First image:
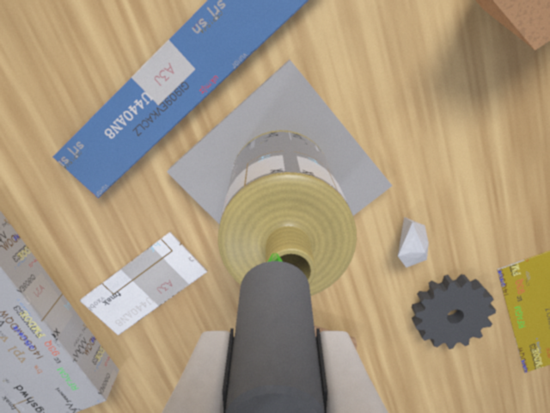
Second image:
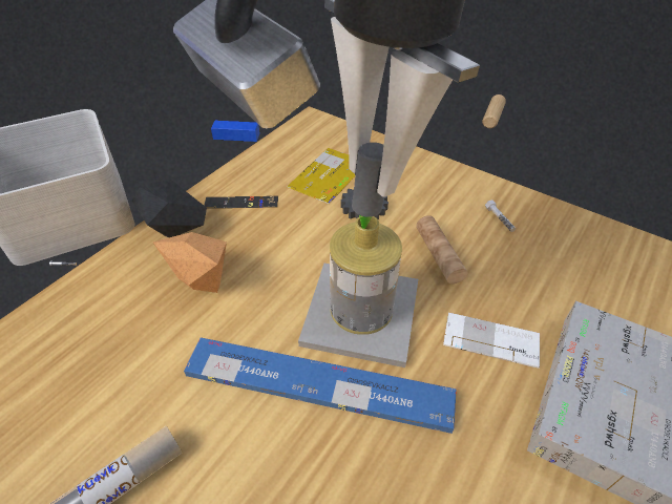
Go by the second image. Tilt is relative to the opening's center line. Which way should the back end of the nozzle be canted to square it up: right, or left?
It should be canted left.
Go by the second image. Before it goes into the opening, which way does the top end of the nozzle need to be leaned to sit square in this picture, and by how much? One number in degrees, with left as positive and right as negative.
4°
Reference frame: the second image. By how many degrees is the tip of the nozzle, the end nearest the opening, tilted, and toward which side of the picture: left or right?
4° to the left
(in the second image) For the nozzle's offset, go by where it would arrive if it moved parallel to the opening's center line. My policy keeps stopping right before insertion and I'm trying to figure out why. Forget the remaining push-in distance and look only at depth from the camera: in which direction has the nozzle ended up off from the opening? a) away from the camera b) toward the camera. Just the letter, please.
b
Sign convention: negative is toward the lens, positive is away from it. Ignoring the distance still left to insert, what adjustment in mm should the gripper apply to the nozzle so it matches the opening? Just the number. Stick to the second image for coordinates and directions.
9
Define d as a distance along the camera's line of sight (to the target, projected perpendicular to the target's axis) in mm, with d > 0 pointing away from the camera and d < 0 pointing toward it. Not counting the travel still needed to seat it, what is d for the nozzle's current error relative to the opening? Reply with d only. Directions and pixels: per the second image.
-9
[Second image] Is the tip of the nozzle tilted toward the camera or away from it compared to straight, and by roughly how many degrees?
Toward the camera, 2°
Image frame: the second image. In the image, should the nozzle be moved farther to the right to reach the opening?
Yes
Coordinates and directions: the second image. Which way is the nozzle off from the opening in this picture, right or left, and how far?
Left, 2 mm
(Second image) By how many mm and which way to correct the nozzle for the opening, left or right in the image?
2 mm right
